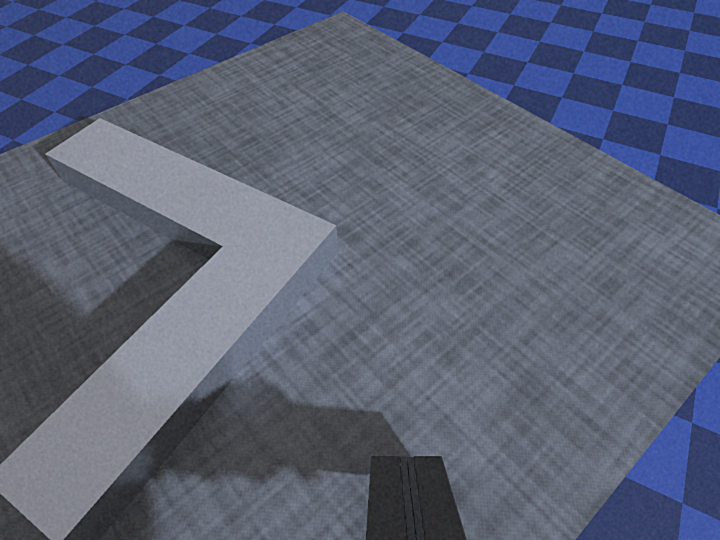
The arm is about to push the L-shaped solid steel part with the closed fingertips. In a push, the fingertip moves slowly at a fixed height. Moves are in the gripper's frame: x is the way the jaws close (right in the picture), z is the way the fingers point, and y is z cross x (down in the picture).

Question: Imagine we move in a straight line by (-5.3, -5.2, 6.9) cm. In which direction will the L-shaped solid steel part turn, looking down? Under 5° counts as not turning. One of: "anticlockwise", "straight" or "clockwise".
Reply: anticlockwise

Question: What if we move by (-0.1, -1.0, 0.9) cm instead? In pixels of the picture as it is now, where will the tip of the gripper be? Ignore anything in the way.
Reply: (399, 420)

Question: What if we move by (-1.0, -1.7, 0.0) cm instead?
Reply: (368, 417)
